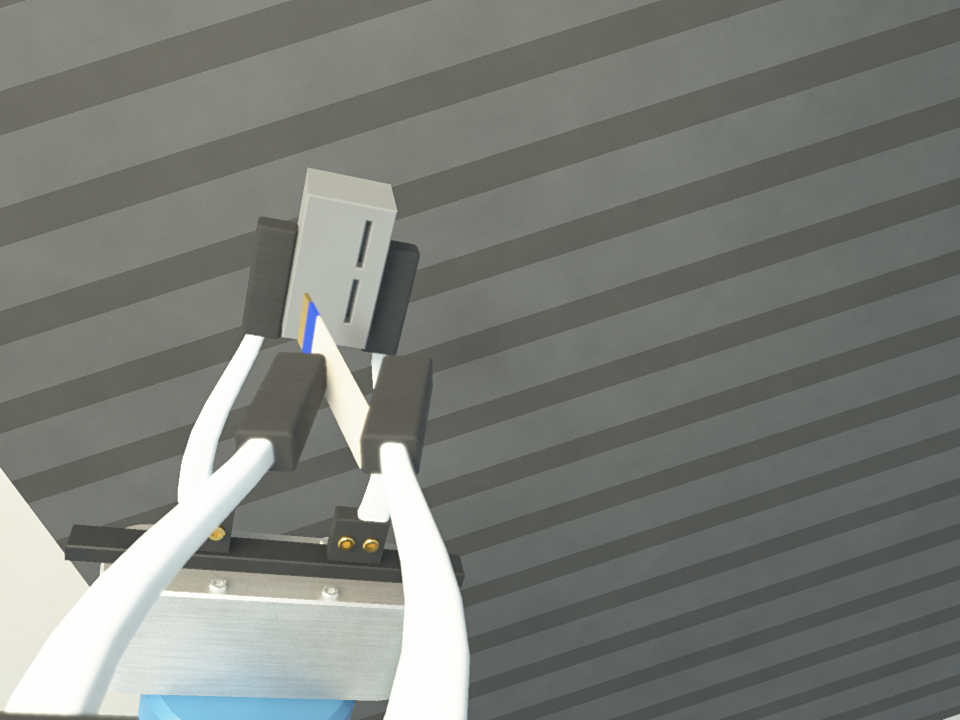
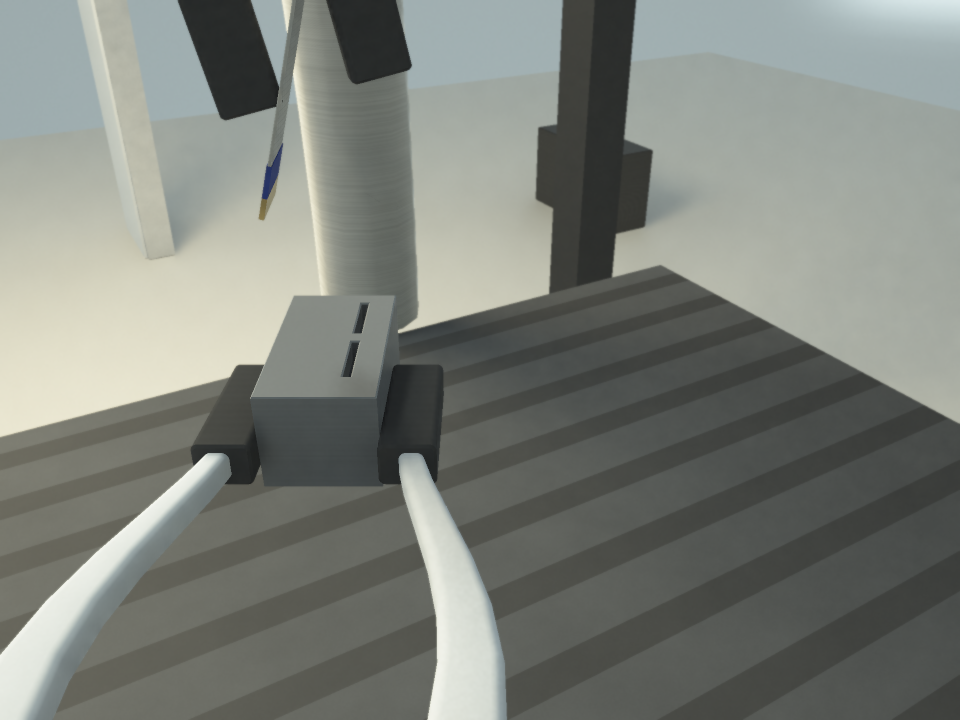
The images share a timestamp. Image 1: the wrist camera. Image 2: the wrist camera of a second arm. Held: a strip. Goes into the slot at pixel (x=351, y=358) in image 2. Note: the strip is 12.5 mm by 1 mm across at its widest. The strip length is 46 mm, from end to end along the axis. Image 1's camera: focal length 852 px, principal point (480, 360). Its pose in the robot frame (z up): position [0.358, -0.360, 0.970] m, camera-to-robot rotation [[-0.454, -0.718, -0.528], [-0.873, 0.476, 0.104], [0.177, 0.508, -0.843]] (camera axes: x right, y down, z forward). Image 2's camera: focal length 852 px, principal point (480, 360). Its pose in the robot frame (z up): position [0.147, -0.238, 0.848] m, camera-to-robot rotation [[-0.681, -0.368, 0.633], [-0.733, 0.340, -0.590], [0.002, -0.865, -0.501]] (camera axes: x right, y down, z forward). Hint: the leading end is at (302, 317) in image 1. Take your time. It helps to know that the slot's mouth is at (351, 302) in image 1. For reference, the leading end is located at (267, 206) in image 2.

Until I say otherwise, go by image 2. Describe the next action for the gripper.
Swing the strip's rear end 15° left and 4° to the far side, pivoting on its leading end. Roll it 3° clockwise, as seen from its rear end. Shift the strip 12.1 mm right and 10.7 mm to the near side. Then push it straight in.
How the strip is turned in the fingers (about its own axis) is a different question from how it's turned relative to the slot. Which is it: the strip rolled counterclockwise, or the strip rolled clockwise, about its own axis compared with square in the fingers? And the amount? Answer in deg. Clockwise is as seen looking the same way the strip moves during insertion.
Clockwise, 14°
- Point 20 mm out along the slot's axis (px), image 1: (355, 340)
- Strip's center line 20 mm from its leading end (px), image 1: (327, 366)
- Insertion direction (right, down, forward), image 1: [-0.17, -0.52, 0.84]
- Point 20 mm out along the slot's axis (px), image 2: (342, 260)
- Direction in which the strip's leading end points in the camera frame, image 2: [-0.27, 0.82, 0.51]
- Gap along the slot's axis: 27.2 mm
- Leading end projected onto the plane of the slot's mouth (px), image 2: (284, 337)
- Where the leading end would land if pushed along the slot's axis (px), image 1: (302, 266)
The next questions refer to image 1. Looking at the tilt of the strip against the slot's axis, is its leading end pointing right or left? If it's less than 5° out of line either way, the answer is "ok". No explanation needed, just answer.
Left
